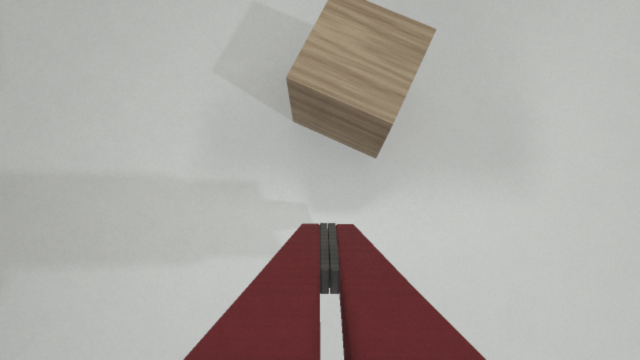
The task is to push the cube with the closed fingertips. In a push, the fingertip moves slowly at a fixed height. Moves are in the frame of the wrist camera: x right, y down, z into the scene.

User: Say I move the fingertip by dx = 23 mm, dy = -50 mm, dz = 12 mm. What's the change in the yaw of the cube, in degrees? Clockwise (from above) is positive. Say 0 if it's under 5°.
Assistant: -46
